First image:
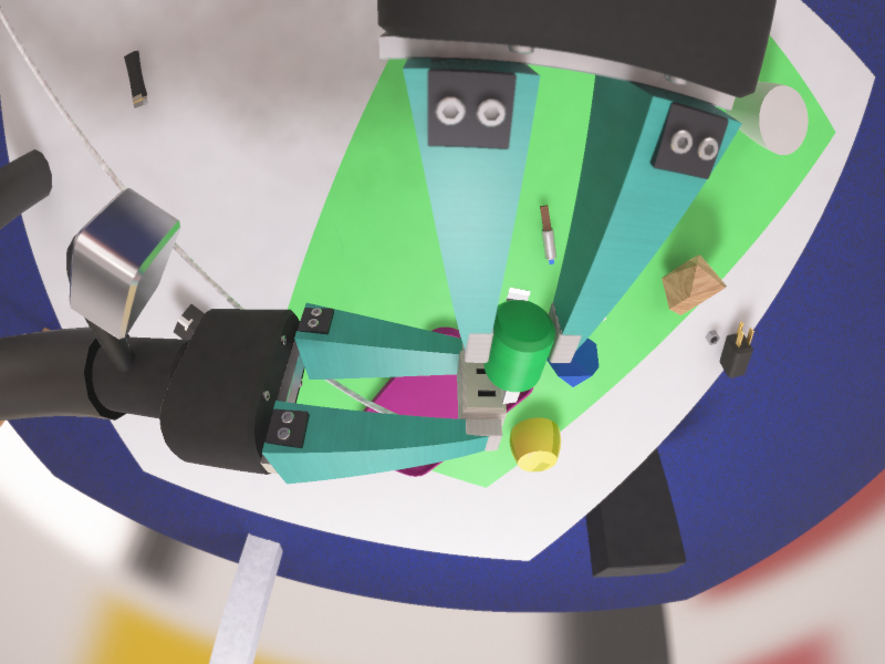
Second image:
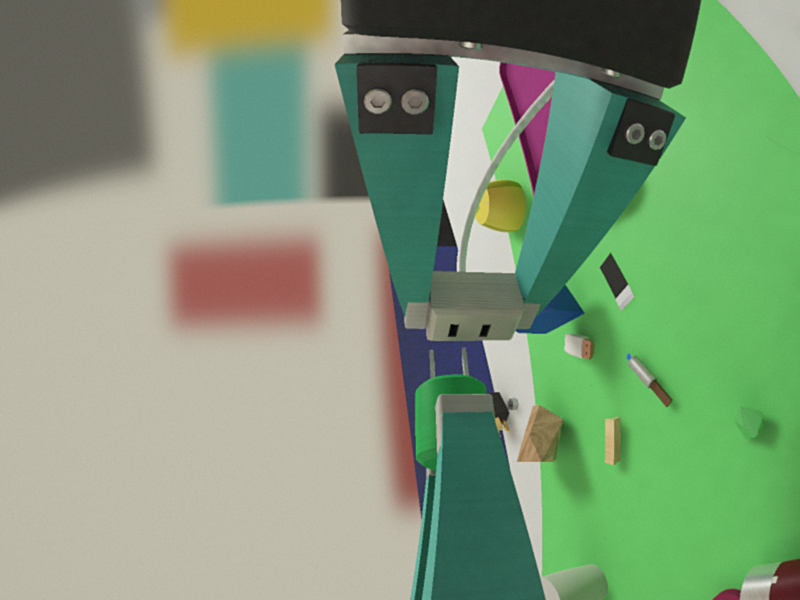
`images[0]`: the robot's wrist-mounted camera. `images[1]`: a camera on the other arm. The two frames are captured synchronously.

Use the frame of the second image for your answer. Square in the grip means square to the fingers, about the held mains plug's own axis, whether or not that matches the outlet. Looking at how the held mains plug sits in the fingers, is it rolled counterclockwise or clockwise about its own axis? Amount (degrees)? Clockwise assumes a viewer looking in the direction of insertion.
counterclockwise, 9.1 degrees
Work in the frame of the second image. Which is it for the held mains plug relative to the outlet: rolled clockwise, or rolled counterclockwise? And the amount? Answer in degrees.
counterclockwise, 9.1 degrees
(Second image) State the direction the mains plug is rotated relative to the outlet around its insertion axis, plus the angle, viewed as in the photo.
counterclockwise, 9.1°
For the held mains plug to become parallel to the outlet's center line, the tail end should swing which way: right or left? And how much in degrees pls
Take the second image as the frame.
right, 0.5 degrees
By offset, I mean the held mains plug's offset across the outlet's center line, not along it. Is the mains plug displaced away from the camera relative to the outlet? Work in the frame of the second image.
Yes
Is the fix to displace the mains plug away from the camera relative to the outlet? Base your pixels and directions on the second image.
No
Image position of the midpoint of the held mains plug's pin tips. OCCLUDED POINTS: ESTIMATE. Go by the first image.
[505, 390]
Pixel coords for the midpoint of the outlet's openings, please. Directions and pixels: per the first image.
[485, 382]
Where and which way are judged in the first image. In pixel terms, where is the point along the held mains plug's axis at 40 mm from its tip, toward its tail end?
[521, 329]
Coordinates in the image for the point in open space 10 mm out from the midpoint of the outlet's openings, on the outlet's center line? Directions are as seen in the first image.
[488, 369]
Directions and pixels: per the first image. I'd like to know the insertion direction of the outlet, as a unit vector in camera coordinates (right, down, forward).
[-0.03, 0.68, 0.73]
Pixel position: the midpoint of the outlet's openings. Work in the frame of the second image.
[469, 330]
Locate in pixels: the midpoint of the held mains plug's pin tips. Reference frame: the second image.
[447, 352]
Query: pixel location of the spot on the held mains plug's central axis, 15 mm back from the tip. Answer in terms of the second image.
[450, 386]
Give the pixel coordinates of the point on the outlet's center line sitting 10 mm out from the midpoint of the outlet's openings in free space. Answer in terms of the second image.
[472, 352]
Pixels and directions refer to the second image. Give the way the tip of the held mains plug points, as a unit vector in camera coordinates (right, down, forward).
[0.03, -0.73, 0.68]
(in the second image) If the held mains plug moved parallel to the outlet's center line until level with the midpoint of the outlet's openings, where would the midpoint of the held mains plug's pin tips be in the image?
[446, 341]
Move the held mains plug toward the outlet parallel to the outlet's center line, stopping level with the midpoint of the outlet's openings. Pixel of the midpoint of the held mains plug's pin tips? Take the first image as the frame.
[503, 396]
